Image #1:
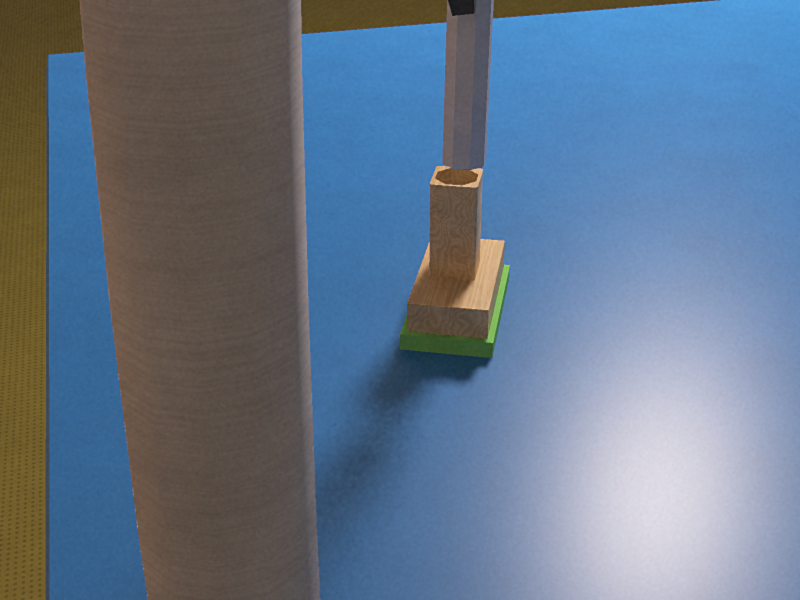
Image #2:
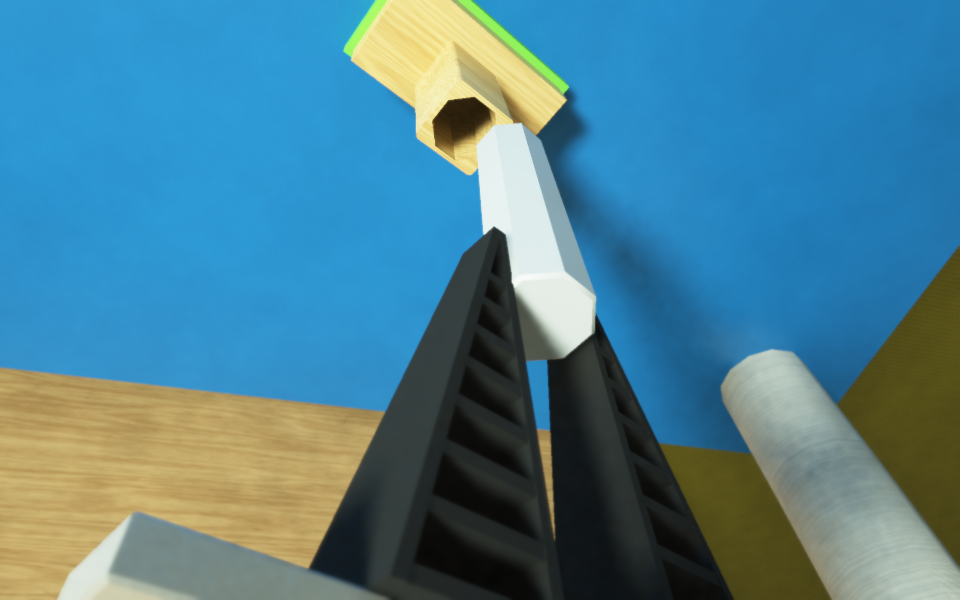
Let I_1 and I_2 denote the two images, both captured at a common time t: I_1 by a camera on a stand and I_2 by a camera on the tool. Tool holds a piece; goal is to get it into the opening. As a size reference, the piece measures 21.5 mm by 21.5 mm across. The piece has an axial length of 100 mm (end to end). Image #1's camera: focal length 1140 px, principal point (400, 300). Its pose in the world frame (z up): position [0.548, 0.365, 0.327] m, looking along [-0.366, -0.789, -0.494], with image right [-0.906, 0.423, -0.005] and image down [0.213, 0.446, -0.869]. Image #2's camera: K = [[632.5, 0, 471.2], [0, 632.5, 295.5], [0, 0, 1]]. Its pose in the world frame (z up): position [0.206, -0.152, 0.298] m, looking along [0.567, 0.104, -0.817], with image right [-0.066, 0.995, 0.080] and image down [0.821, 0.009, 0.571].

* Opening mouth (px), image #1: (456, 176)
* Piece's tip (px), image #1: (464, 163)
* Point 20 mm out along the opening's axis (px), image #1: (457, 141)
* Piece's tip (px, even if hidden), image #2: (509, 154)
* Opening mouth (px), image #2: (465, 129)
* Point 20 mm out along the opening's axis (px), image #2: (469, 151)
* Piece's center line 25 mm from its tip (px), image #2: (514, 182)
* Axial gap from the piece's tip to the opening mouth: 13.4 mm
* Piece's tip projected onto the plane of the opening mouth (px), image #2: (504, 140)
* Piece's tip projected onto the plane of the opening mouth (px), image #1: (463, 187)
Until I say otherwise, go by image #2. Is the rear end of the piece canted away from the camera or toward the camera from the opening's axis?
Toward
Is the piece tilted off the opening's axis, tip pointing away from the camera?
Yes
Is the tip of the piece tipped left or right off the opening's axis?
Right
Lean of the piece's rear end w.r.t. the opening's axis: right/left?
Left
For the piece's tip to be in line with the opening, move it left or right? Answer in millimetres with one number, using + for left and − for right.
+12.4
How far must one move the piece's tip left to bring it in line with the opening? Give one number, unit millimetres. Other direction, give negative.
+12.4
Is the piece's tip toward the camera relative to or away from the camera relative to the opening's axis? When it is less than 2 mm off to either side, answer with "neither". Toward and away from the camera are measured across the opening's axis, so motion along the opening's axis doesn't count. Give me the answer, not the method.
Away
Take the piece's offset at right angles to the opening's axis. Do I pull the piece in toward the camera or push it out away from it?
Pull it in toward the camera, 7.8 mm.
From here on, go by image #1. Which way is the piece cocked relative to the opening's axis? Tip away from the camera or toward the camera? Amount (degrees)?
Toward, 5°
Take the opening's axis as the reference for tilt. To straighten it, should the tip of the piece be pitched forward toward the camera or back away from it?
The tip should be pitched back away from the camera.
